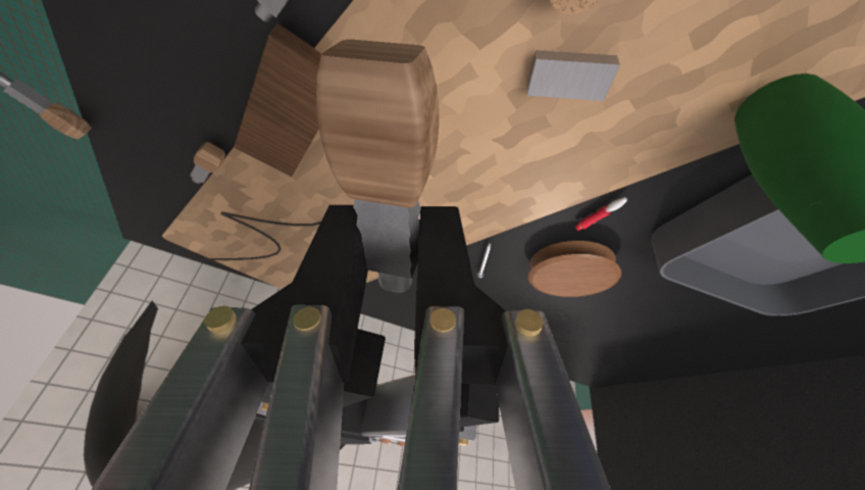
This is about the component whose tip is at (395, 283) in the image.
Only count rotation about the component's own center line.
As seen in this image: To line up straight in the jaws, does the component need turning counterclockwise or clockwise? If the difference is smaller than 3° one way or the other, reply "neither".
Counterclockwise
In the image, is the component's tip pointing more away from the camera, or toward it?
Away
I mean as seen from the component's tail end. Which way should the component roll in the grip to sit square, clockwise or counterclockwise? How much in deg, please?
Counterclockwise, 13.1°
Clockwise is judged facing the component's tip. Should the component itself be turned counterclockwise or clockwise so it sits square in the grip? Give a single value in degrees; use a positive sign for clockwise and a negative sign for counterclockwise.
13.1
